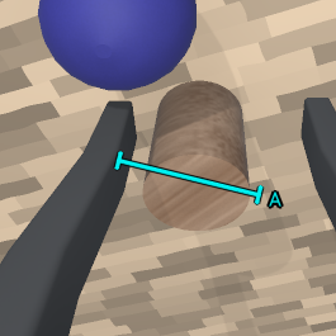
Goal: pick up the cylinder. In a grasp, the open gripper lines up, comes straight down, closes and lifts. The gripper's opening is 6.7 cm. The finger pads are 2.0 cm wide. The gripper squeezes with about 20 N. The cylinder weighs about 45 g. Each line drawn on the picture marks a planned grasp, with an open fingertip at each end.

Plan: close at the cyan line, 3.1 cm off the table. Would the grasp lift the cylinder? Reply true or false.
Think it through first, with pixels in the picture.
Open fingertips: (118, 160) and (258, 194)
Way in: clear.
The fingers overlap it by 2.0 cm from their tips.
Width at the pads: 4.2 cm
Once gripped, the pads press on it about 10° from head-on.
Weight: about 45 g
Center of mass: (198, 151), 1.3 cm horizontally from the middle of where it's gripped
The pads can hold that.
Answer: true
